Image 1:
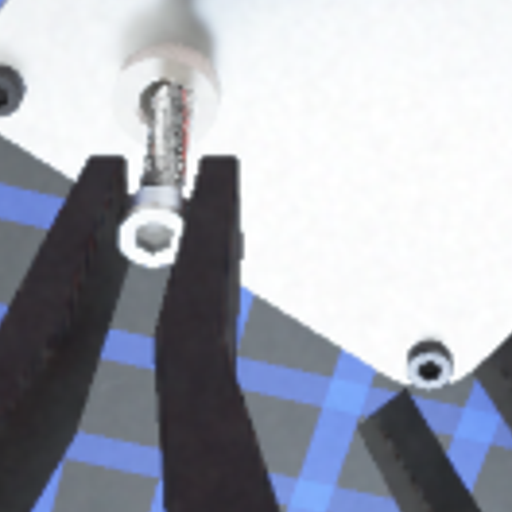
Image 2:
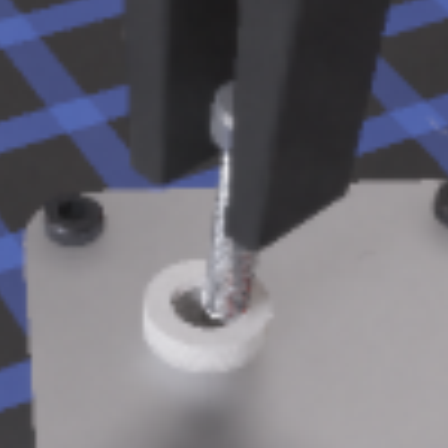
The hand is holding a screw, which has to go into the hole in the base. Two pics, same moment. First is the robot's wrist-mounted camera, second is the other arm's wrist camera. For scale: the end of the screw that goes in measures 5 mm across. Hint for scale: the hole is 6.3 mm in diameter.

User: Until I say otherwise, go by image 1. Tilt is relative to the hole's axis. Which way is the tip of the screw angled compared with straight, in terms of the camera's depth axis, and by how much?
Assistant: Away from the camera, 2°
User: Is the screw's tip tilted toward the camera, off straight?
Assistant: No.
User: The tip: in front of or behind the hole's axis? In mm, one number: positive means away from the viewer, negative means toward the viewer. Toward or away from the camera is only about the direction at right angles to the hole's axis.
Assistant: -1.4
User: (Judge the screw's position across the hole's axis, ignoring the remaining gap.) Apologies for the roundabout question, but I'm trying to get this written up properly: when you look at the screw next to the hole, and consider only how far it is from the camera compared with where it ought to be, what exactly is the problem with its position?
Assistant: It's too close to the camera
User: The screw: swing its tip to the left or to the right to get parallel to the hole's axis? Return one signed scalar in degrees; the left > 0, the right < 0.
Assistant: -5
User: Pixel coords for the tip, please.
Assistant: x=175, y=99
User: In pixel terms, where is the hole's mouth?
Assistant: x=164, y=105
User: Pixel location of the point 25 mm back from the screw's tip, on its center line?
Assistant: x=154, y=237
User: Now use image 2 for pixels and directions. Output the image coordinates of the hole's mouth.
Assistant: x=207, y=302
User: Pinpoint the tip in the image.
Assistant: x=225, y=303
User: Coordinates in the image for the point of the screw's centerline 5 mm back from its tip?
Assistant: x=231, y=267
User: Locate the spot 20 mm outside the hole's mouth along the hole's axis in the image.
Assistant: x=217, y=138
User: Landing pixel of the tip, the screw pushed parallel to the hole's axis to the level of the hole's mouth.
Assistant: x=224, y=305
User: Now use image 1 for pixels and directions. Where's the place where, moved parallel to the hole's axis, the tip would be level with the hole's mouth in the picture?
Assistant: x=176, y=98
